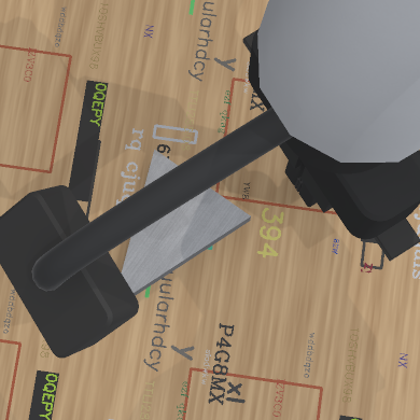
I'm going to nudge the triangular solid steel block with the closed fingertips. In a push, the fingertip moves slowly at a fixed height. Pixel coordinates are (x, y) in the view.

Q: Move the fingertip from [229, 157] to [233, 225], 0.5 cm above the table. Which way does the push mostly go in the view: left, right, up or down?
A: down

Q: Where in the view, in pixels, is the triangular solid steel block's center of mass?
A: [173, 225]

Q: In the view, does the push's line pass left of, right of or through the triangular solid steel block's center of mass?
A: Right of it

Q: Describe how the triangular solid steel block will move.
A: It slides, and turns clockwise by about 30° (seen from above).
